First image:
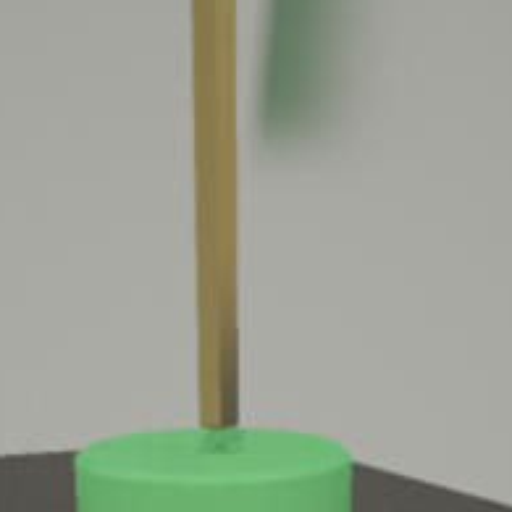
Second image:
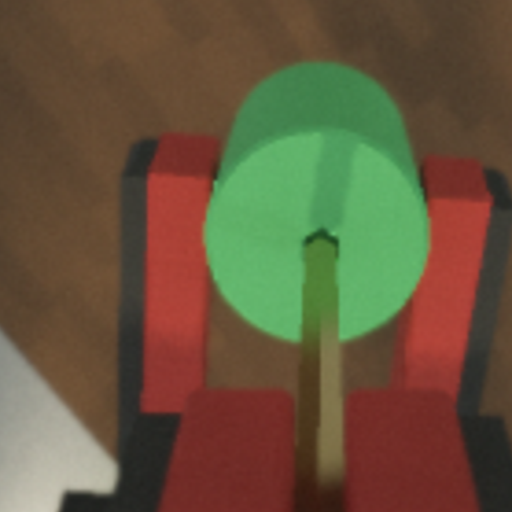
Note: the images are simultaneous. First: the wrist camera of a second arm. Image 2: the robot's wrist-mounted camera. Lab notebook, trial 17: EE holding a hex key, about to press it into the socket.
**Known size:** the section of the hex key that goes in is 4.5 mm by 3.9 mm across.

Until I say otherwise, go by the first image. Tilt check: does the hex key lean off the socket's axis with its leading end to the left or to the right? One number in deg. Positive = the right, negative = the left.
0.0
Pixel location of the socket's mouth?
[218, 449]
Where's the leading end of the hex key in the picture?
[218, 426]
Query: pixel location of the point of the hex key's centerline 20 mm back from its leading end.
[215, 214]
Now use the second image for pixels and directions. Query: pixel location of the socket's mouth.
[320, 248]
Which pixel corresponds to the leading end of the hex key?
[320, 254]
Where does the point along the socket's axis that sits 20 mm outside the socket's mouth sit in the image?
[320, 304]
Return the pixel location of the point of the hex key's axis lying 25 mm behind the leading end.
[320, 328]
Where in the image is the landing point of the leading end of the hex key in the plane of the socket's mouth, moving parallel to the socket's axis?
[320, 248]
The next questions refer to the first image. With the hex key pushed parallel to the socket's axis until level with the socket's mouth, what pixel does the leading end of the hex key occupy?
[218, 449]
